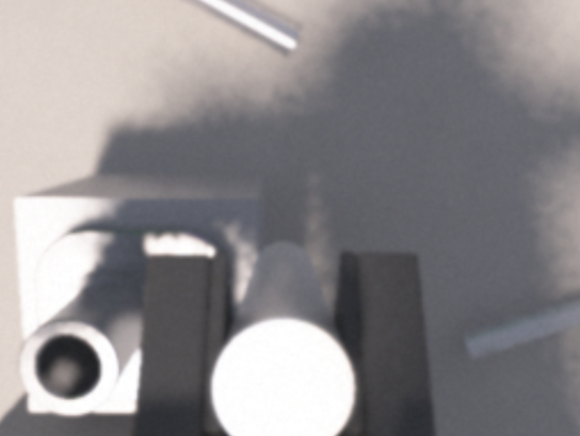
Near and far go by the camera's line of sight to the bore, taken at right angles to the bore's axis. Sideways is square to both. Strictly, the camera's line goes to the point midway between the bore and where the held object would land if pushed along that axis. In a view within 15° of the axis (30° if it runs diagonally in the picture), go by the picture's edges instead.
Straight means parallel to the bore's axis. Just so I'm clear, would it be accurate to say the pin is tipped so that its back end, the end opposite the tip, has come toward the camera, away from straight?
Yes

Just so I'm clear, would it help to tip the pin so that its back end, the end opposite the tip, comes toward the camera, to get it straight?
No

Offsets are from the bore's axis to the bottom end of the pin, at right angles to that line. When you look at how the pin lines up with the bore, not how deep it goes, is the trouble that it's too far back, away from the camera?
No

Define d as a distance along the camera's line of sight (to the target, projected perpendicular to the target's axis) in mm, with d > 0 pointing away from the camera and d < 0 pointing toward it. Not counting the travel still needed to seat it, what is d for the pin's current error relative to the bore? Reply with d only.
-33.4

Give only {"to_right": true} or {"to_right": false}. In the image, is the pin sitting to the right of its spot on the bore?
{"to_right": true}

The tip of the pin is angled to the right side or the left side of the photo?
It is angled to the right side.
